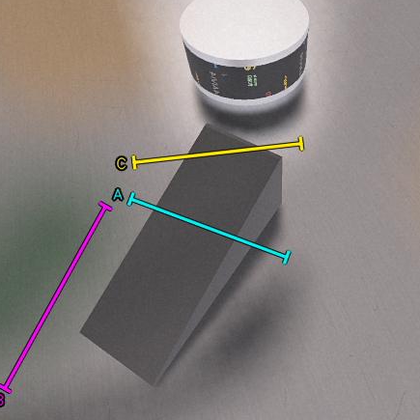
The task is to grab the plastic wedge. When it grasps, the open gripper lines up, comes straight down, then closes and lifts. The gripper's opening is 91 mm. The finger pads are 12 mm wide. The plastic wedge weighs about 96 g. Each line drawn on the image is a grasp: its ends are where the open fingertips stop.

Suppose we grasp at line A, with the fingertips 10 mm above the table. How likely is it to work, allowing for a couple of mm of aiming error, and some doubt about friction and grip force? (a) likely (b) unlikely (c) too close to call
a
